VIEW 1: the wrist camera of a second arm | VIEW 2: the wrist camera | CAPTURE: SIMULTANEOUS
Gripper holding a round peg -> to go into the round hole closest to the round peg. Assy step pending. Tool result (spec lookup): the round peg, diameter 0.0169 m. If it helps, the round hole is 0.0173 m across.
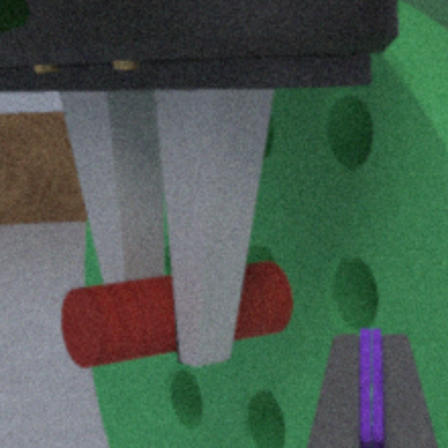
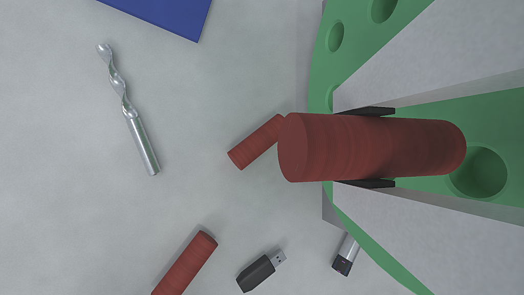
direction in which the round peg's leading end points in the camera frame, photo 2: [0.95, 0.00, 0.32]
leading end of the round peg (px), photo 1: [271, 297]
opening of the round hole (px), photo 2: [472, 172]
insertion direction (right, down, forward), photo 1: [0.74, -0.09, 0.66]

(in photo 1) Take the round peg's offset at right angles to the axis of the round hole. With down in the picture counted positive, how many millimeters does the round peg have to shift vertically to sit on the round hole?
2.3 mm

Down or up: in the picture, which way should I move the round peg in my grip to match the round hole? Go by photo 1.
down
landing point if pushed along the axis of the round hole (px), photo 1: [329, 287]
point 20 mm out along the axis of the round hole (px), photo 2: [427, 174]
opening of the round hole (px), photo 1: [351, 294]
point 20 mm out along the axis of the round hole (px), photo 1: [282, 305]
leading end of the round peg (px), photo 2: [436, 147]
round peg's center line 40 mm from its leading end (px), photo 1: [117, 322]

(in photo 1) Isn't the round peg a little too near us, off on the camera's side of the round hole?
No

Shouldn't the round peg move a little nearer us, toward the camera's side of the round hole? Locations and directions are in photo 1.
Yes
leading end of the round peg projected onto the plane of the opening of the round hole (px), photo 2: [474, 147]
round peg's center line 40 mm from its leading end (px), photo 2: [322, 147]
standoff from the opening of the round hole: 17.3 mm
